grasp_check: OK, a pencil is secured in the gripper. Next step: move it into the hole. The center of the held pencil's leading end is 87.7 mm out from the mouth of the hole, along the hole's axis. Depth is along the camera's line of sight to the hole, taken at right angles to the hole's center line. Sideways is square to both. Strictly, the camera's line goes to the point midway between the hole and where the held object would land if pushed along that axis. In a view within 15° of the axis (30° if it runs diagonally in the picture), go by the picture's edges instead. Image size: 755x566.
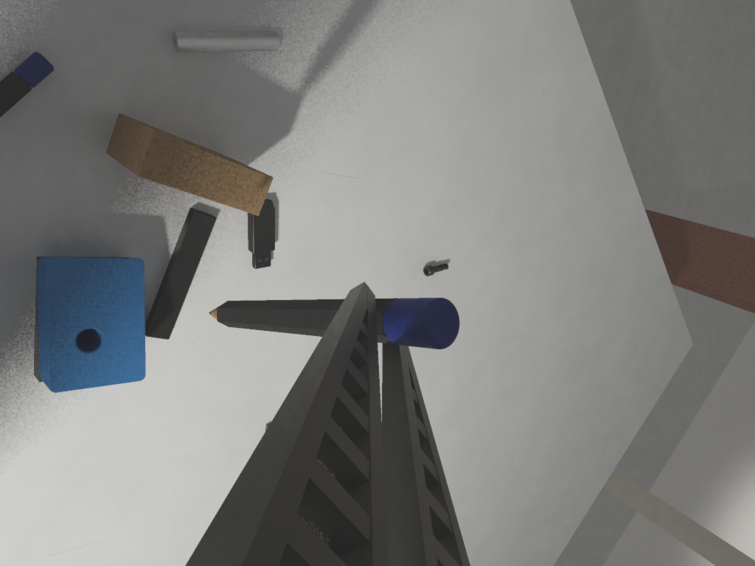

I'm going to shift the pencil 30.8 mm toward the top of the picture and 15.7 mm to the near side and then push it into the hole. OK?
Not yet. That move goes the wrong way. Tilt the pencil's tail end 2° toward the bottom of the picture and 7° to the far side, pivoting on its leading end. Shift the pencil 30.8 mm toward the bottom of the picture and 15.7 mm to the near side. Then push it straight in.
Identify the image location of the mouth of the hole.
(89, 340)
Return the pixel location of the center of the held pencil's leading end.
(210, 313)
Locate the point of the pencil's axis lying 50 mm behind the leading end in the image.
(256, 315)
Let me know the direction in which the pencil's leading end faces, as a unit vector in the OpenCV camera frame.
[-0.58, 0.03, 0.82]
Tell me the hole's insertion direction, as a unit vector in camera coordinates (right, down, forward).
[-0.64, -0.05, 0.76]
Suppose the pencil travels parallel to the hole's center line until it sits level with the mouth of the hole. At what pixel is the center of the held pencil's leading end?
(145, 297)
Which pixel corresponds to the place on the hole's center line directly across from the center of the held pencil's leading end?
(141, 370)
